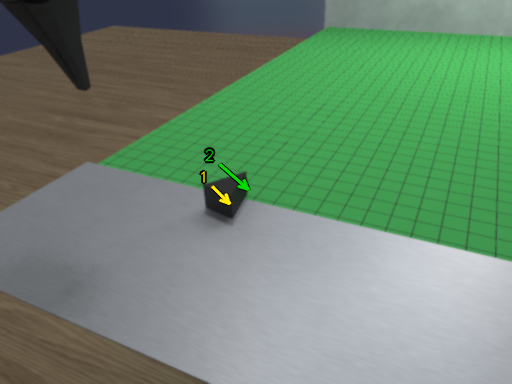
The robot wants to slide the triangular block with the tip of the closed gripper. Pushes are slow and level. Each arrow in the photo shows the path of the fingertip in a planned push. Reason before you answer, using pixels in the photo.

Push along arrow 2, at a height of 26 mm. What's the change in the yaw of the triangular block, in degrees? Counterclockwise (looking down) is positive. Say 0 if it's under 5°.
Center of mass: (227, 195)
Path: (220, 164) to (247, 188)
Looking along the push, its line passes 16 mm left of the center of mass.
Pushing on the left turns it clockwise.
Answer: -64
